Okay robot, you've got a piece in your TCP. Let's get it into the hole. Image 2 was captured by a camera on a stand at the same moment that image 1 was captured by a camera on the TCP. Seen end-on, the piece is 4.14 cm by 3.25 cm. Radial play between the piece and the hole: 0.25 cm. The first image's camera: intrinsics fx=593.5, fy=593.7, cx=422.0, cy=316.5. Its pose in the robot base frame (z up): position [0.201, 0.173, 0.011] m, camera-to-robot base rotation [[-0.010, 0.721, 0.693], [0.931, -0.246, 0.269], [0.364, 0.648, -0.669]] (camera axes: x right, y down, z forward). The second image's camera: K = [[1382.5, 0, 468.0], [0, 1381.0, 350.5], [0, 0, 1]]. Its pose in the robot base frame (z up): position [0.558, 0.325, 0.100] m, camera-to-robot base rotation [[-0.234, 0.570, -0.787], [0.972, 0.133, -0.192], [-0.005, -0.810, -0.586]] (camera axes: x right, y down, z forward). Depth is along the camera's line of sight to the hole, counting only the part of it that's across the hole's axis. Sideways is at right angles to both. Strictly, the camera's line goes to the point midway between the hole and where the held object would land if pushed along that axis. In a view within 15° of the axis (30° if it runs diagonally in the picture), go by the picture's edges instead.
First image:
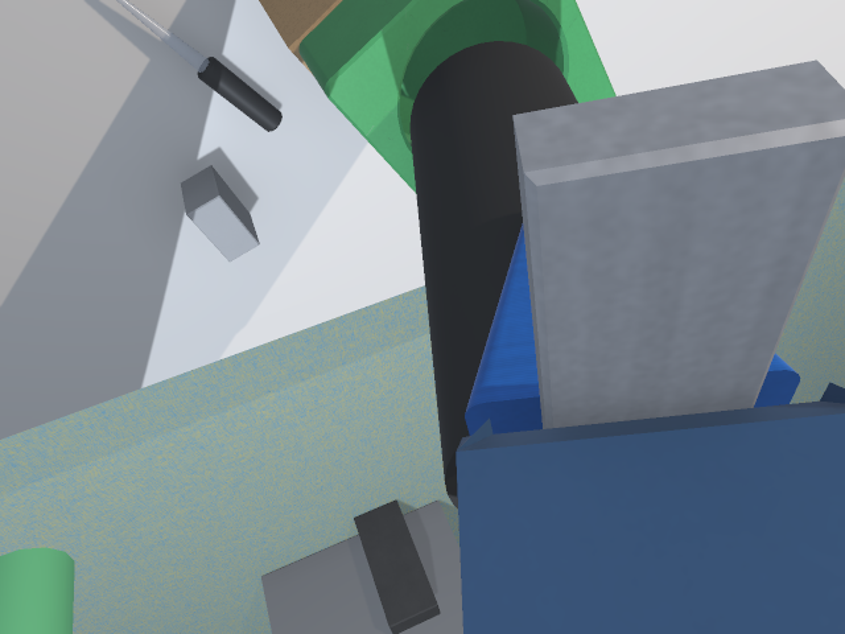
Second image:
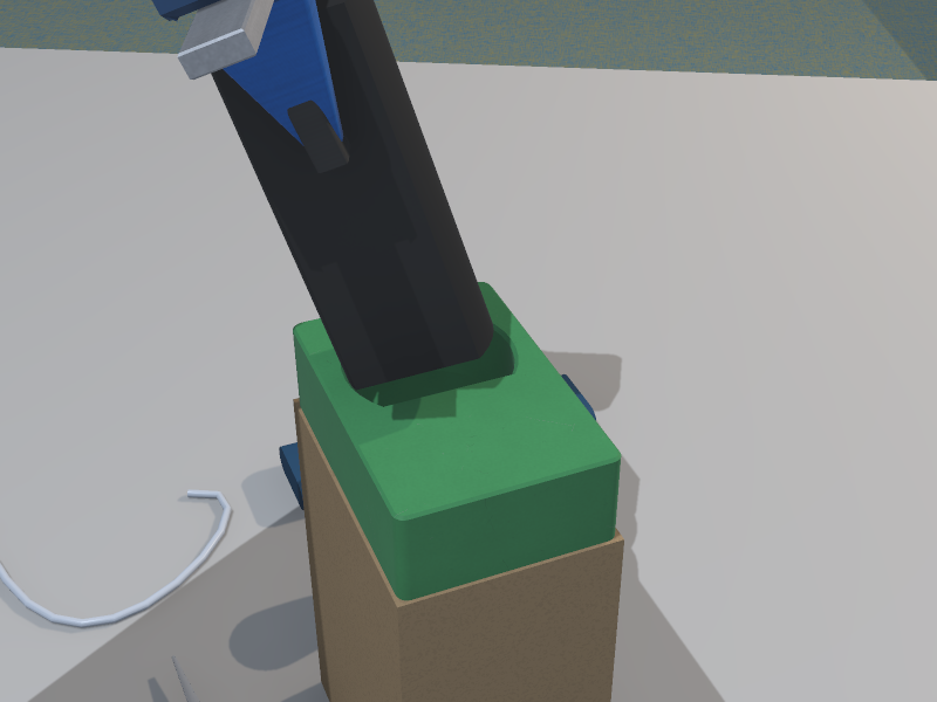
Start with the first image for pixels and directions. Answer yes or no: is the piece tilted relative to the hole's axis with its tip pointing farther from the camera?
Yes
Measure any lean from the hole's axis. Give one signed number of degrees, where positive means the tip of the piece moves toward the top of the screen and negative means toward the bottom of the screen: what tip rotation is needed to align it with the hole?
-13
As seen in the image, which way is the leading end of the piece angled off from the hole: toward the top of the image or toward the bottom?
top
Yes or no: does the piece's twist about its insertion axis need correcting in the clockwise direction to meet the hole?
No
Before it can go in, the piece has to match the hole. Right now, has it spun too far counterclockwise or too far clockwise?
clockwise
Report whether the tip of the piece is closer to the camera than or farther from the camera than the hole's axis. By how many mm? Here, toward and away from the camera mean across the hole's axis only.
Farther, 2.7 mm
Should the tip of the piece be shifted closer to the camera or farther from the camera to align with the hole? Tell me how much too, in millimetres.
Closer, 2.7 mm
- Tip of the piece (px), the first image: (490, 124)
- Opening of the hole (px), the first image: (485, 94)
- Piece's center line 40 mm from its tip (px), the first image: (518, 218)
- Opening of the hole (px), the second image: (429, 358)
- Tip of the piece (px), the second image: (419, 349)
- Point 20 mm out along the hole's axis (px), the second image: (427, 297)
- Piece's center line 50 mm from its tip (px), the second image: (354, 188)
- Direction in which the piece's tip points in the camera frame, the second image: [0.31, 0.80, 0.52]
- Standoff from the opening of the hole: 6.5 mm
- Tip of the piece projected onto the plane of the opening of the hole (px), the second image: (420, 368)
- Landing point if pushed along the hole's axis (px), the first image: (480, 114)
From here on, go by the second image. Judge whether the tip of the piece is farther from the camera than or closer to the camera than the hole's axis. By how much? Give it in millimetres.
Closer, 4.6 mm
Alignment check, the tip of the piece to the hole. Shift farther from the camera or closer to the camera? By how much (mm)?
Farther, 4.6 mm
